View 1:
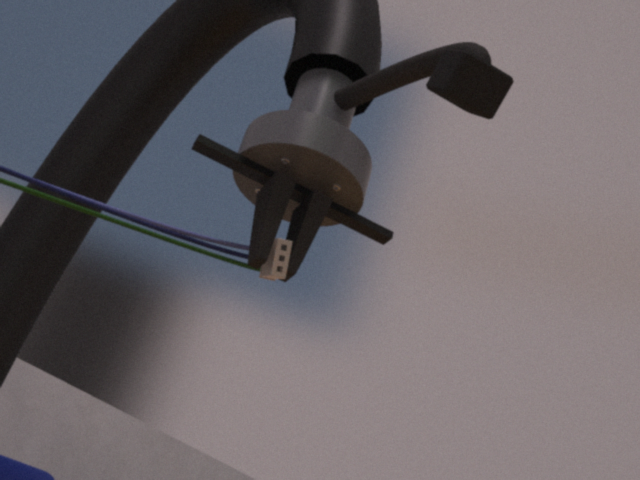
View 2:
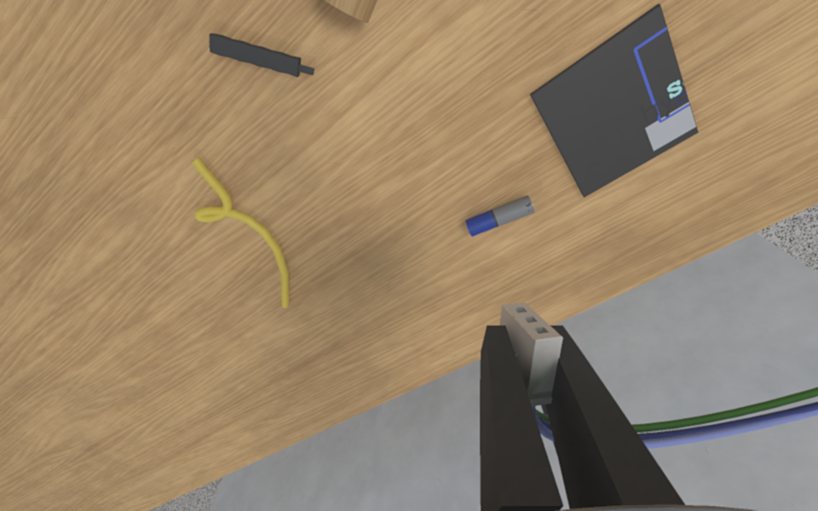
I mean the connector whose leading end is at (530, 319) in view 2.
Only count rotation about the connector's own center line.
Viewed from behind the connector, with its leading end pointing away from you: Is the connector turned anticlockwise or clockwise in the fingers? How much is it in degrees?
12° clockwise
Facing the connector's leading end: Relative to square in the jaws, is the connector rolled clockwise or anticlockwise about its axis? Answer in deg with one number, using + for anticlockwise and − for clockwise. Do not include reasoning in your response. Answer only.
12
